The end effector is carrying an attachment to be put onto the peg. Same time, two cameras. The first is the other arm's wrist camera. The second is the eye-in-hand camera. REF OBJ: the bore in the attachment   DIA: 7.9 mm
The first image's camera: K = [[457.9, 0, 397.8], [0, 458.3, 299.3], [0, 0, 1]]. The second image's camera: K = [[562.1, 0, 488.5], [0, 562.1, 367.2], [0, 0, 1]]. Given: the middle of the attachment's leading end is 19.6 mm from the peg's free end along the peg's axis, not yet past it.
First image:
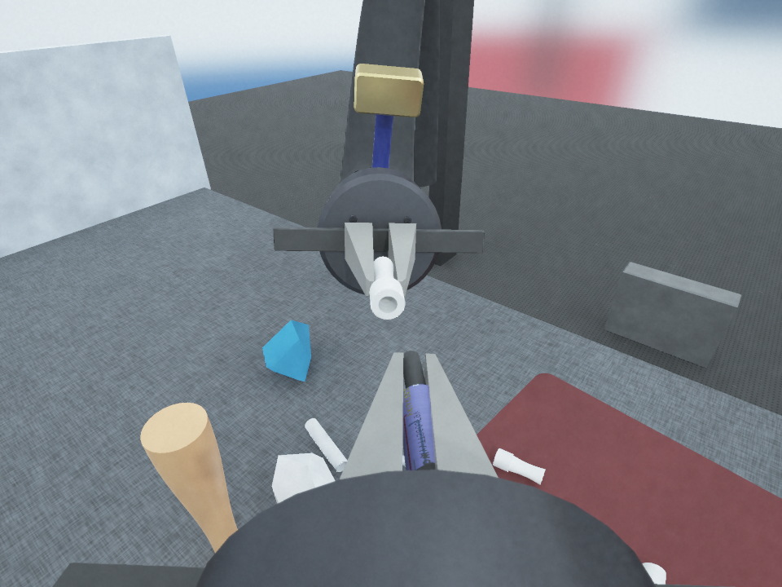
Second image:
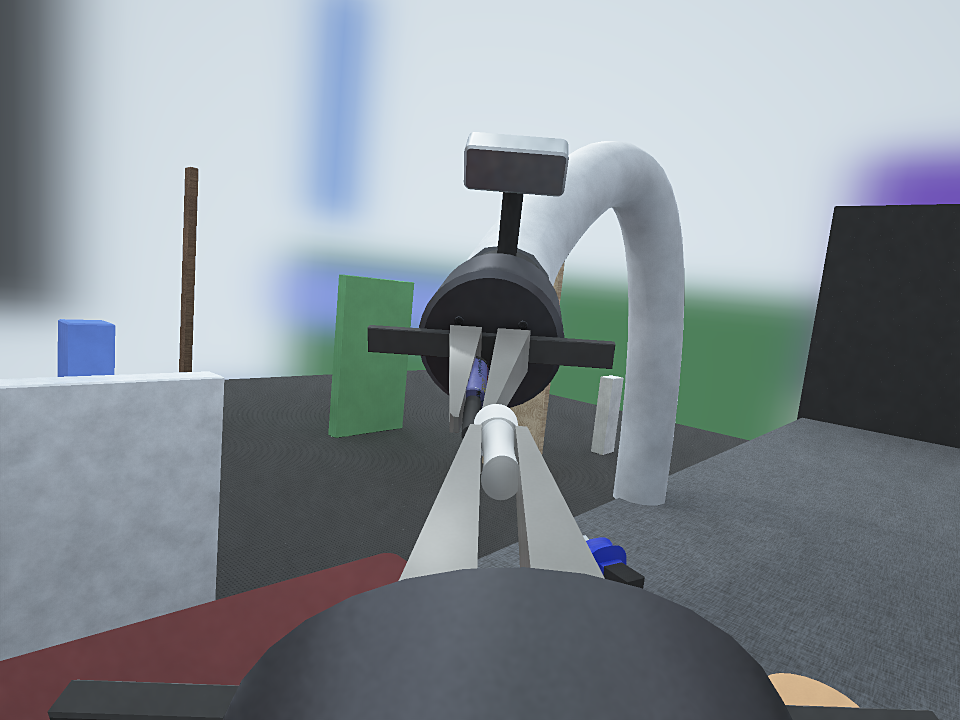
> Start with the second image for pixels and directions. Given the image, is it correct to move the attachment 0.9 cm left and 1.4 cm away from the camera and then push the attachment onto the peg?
Not yet. Swing the attachment's back end 5° away from the camera, pivoting on its leading end. Then make that move, and push it straight on.
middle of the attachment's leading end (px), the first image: (387, 304)
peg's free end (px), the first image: (410, 358)
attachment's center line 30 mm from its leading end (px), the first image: (383, 275)
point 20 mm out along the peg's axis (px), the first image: (406, 335)
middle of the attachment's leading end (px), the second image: (495, 424)
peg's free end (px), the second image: (471, 434)
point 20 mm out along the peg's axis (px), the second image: (469, 462)
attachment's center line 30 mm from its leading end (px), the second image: (500, 464)
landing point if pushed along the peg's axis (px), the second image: (494, 400)
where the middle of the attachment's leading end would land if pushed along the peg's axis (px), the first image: (390, 324)
